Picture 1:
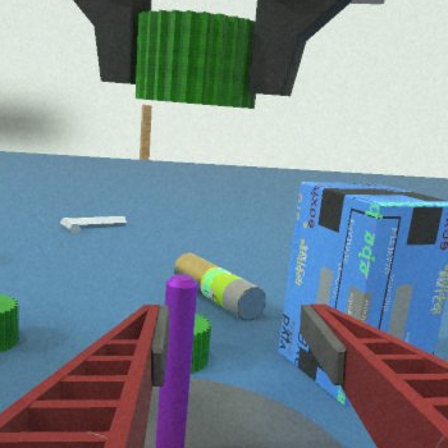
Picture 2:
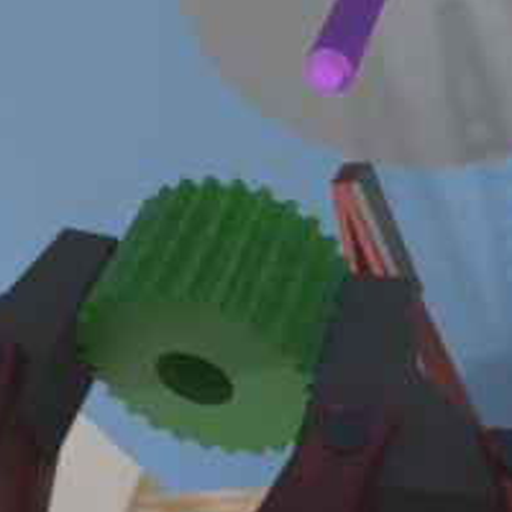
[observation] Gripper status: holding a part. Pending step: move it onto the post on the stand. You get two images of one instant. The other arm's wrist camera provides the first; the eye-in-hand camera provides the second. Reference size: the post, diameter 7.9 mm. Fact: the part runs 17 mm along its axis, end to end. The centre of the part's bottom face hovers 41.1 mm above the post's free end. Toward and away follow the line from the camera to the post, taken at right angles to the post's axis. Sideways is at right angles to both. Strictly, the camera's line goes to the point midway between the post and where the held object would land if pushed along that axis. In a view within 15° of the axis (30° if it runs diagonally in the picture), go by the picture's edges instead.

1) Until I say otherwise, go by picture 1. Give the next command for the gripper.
It's lined up and straight, so slide it straight on.
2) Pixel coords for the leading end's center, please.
(194, 103)
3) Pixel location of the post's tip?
(182, 277)
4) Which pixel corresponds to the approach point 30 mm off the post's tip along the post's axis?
(191, 153)
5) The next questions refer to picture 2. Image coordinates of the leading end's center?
(242, 266)
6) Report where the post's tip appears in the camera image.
(326, 76)
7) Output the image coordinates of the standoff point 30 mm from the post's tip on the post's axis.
(268, 205)
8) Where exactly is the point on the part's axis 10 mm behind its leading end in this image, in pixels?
(215, 329)
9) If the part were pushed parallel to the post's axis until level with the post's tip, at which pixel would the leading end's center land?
(326, 76)
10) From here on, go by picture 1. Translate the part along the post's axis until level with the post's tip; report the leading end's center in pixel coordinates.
(182, 277)
